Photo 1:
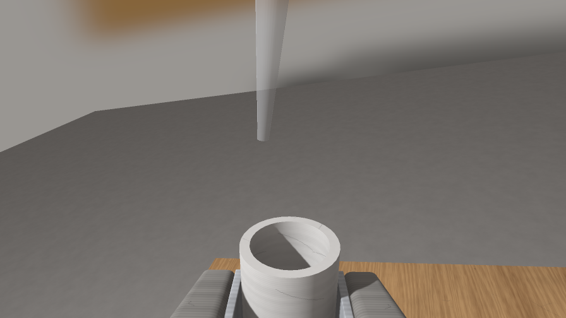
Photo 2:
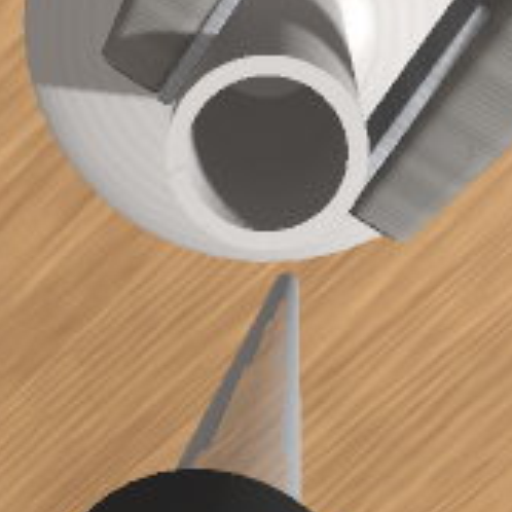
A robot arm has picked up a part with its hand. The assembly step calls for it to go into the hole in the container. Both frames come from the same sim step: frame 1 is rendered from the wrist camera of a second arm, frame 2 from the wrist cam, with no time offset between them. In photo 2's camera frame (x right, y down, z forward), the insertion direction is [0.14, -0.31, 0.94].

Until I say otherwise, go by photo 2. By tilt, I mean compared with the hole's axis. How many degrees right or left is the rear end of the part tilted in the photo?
4.7° left.
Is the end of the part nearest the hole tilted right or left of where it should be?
right
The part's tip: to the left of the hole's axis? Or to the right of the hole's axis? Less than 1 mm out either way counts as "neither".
right
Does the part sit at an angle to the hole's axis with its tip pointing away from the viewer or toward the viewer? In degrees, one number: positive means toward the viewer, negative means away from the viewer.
-1.1
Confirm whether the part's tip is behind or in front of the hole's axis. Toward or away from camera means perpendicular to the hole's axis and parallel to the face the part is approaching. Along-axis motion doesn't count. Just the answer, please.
behind
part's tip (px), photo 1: (263, 139)
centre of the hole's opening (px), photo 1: (289, 243)
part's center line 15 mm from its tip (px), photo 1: (269, 46)
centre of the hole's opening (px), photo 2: (266, 154)
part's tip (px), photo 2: (287, 283)
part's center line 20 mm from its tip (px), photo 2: (265, 370)
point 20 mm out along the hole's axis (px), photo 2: (265, 218)
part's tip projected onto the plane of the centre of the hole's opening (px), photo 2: (285, 219)
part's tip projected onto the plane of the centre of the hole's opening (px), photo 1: (264, 230)
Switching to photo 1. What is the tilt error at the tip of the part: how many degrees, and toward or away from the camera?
1.5° toward the camera
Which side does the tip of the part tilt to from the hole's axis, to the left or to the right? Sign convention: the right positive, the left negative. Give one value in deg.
-4.6
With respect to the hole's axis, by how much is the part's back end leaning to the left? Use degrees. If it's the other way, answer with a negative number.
-4.6
